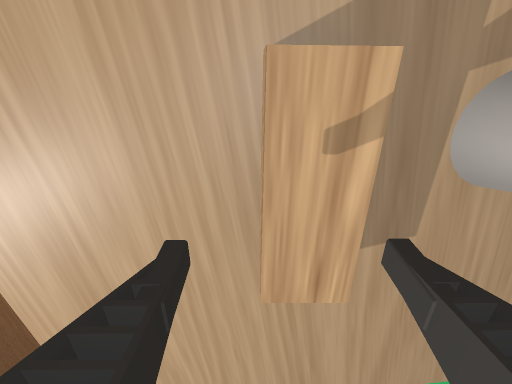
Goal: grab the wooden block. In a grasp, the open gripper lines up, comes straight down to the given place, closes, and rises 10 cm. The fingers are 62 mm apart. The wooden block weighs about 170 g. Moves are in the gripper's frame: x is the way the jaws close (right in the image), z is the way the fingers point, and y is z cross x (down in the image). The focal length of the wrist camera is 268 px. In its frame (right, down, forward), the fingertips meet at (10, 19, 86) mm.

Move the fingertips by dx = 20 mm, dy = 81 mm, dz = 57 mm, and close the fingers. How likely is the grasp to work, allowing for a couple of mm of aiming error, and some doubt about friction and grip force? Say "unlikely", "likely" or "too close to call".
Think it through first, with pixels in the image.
Open fingertips: (253, 297) and (350, 296)
Their height above the table: 27 mm
Way in: clear.
Between the pads: nothing. They close 7 mm to the side of it.
Answer: unlikely
